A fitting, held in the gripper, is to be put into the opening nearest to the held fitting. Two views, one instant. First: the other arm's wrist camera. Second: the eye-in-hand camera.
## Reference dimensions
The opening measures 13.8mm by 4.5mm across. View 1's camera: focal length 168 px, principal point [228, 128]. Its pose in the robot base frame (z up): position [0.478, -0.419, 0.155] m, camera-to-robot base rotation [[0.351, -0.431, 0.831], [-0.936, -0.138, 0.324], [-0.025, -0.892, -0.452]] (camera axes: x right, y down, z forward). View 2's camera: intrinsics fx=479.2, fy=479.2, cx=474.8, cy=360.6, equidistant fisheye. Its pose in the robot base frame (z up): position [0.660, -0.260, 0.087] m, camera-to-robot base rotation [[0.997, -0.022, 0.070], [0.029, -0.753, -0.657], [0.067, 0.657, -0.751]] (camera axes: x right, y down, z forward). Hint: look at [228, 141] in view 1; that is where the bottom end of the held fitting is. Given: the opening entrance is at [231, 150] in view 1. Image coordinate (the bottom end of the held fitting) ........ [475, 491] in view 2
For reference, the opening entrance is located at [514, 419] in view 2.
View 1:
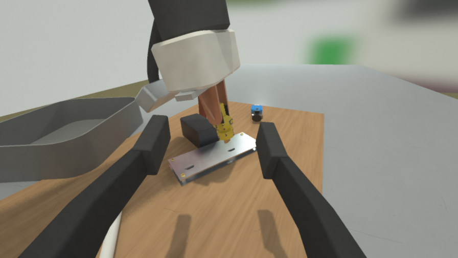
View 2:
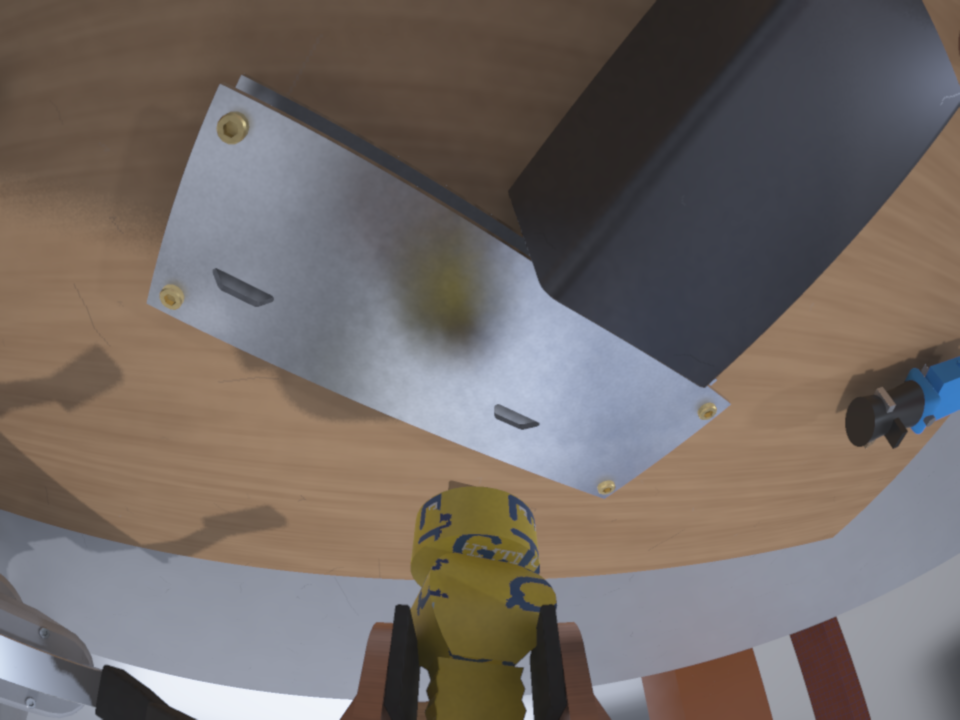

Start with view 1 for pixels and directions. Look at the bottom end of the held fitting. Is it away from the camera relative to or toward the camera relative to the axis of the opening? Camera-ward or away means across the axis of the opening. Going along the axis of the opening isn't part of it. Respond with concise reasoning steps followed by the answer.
View 1: tip at [228, 141], opening at [231, 150]
View 2: tip at [475, 491], opening at [514, 419]
Let g be the gap along the axis, d the offset away from view 1's camera, and s the offset to the right in view 1
s ≈ -5.0 mm
In view 1 it looks 11.8 mm out along the axis: 0.83 g + 0.56 d + 0.01 s = 11.8
In view 2 it looks -10.3 mm across the axis (right is positive): 0.99 d + 0.17 s = -10.3
Solving: g = 20.7 mm, d = -9.5 mm
Answer: toward
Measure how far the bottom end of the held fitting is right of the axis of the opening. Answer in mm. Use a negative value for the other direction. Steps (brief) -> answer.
Tip at [228, 141], opening at [231, 150]
Gap along the axis ≈ 20.7 mm
Pushed straight in, it lands at [228, 153]
Its miss has a component of 3.3 px left
Scale that way ≈ 0.67 px/mm
Offset = 3.3 / 0.67 = 4.9 mm
Answer: -4.9
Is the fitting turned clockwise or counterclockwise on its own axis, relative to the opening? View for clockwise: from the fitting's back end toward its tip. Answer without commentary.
counterclockwise
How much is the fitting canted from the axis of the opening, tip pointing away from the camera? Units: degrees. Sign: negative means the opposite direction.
0
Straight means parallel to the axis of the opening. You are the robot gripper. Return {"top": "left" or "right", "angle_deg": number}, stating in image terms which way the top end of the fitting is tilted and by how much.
{"top": "left", "angle_deg": 11}
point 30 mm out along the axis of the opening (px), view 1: [231, 132]
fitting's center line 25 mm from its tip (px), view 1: [223, 126]
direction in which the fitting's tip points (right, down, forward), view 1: [0.22, 0.87, 0.44]
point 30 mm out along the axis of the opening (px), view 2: [532, 529]
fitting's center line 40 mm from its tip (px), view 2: [475, 673]
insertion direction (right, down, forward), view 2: [-0.07, -0.66, 0.75]
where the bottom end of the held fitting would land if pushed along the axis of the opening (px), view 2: [469, 417]
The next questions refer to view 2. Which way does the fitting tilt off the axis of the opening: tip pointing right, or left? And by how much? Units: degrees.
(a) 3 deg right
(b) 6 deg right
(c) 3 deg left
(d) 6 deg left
a
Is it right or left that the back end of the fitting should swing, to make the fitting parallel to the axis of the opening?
right
